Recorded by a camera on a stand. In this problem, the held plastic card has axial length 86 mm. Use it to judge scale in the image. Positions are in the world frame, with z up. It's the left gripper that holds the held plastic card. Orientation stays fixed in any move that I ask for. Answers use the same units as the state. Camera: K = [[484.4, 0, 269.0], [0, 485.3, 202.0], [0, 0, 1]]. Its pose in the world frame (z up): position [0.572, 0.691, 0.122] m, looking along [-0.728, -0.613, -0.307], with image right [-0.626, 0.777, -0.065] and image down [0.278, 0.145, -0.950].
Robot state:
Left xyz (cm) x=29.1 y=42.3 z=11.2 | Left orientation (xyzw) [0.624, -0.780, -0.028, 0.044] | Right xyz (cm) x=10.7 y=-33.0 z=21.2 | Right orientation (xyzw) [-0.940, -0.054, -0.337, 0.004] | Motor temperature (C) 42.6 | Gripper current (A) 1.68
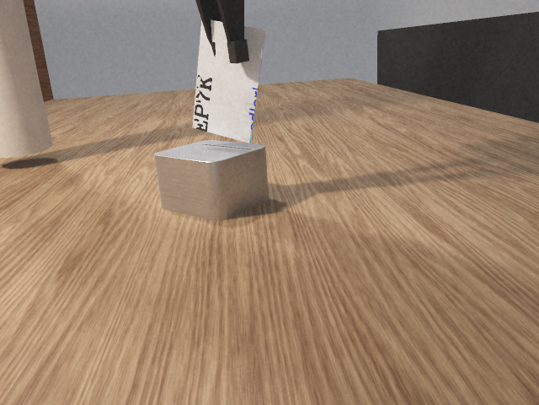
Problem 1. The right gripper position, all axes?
x=10.7 y=-33.0 z=21.2
